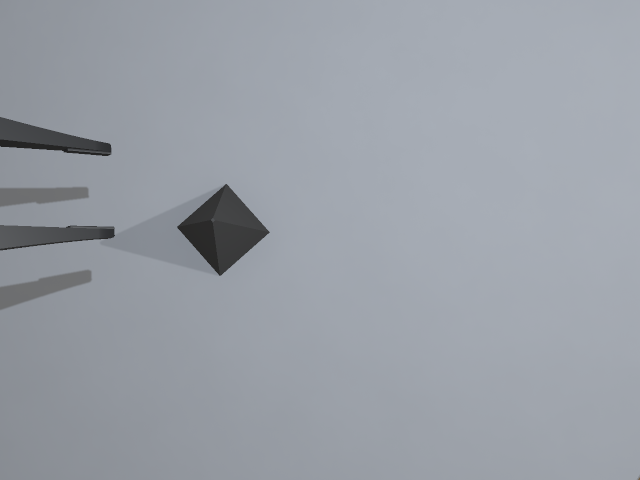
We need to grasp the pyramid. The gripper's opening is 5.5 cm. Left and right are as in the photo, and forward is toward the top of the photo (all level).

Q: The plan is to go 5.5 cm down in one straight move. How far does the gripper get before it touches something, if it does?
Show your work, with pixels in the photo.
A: Path of the gripper's tip: (111, 191) to (128, 201)
Height above the table: 11.7 cm to 6.2 cm
Nothing is in the way.
Answer: All the way
